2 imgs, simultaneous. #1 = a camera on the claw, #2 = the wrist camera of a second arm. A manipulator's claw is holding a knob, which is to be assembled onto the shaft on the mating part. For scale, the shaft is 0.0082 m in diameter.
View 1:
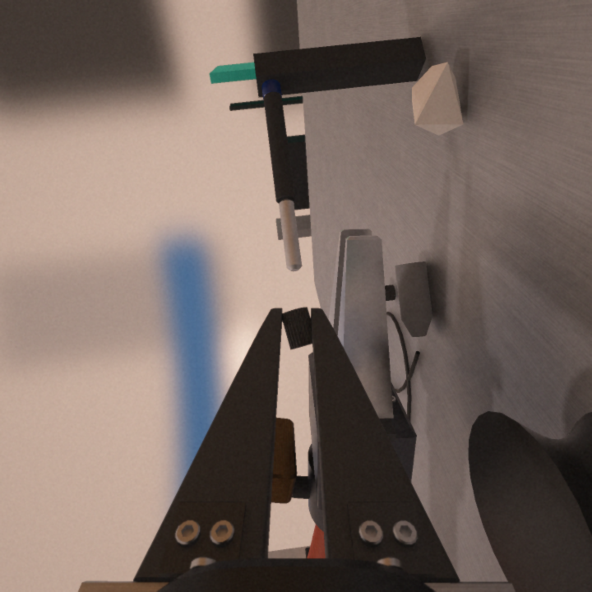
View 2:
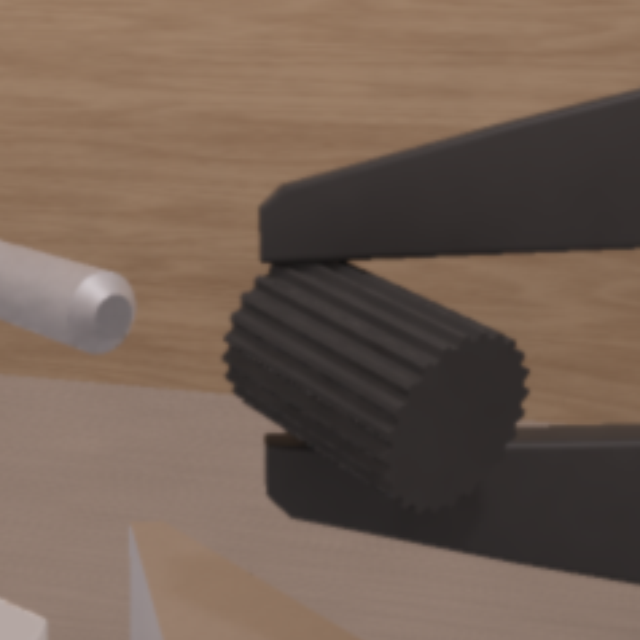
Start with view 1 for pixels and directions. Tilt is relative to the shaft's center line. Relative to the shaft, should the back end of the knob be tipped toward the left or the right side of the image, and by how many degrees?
Toward the left side, 9 degrees
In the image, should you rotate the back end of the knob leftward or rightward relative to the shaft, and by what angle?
Leftward, 9°
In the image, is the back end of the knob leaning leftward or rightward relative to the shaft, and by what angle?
Rightward, 9°
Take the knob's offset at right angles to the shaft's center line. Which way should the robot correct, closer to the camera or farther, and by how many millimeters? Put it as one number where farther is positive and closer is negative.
+2 mm
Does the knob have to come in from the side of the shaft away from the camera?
No
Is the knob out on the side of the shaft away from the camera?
No
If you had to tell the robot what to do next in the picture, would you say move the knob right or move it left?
I'd say move it right.
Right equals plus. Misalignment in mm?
-3 mm
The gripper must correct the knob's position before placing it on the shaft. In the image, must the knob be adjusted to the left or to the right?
To the right
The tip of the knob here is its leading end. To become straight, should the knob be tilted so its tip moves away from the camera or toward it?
It should be tilted so its tip moves away from the camera.
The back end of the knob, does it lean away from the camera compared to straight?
Yes
